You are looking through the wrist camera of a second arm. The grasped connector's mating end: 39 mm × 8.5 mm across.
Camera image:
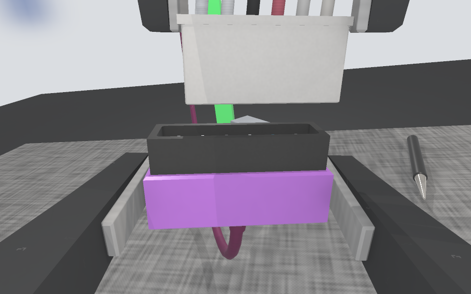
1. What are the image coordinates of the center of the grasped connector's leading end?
(261, 100)
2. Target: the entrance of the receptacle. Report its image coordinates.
(238, 129)
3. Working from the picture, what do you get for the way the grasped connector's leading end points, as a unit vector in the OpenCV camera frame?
[-0.01, 0.94, 0.35]
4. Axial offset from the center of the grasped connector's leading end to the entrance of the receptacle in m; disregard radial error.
0.0064 m
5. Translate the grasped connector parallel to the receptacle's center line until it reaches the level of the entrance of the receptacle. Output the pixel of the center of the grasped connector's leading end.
(260, 124)
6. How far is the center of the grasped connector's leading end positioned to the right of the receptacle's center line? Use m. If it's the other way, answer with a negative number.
0.0058
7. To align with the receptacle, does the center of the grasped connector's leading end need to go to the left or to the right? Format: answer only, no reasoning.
Left
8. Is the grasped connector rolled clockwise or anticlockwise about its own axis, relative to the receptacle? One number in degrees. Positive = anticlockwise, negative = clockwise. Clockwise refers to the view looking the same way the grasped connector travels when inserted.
1
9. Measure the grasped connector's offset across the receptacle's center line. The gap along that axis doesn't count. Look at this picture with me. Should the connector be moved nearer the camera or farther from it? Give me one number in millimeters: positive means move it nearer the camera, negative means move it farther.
+5.4 mm
